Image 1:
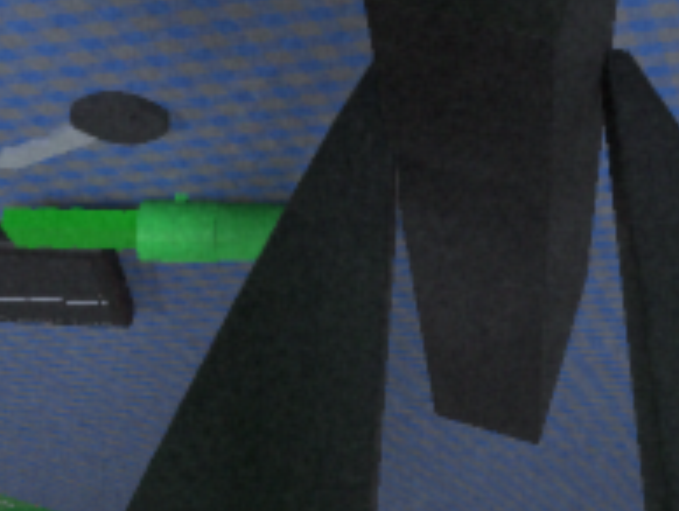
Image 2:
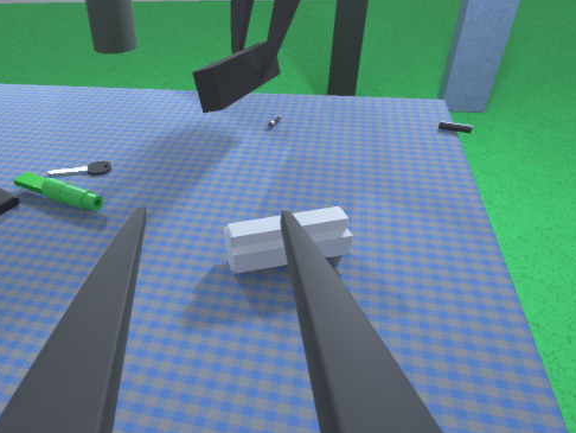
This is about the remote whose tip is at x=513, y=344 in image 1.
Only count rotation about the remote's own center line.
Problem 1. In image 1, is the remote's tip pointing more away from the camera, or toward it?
Away
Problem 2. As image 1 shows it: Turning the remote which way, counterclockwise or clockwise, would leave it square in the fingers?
Counterclockwise
